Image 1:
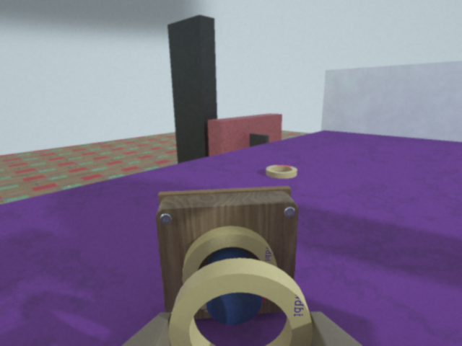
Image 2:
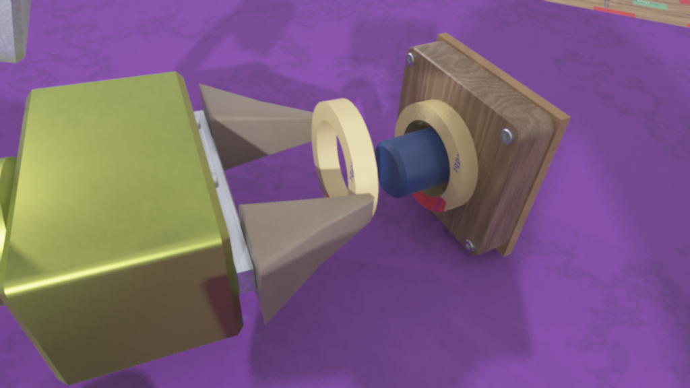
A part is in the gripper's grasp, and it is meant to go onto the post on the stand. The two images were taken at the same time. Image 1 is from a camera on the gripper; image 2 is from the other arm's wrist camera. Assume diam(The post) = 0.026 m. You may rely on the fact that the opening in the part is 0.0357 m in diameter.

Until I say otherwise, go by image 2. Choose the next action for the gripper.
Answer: Tilt the part's tail end 5° toward the bottom of the picture and 5° toward the viewer, pivoting on its leading end. Shift the part 8 mm toward the bottom of the picture and 8 mm away from the viewer. Then push it straight on.
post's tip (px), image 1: (234, 305)
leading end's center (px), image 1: (240, 315)
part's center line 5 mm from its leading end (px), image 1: (240, 325)
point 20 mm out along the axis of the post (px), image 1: (240, 344)
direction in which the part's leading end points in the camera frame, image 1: [0.02, -0.28, 0.96]
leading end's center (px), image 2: (352, 160)
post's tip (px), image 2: (386, 170)
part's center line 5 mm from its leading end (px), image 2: (340, 163)
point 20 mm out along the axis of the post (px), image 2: (345, 183)
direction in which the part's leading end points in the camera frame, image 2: [0.93, -0.21, 0.30]
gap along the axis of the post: 18 mm
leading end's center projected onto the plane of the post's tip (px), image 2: (389, 150)
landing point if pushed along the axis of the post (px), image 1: (235, 284)
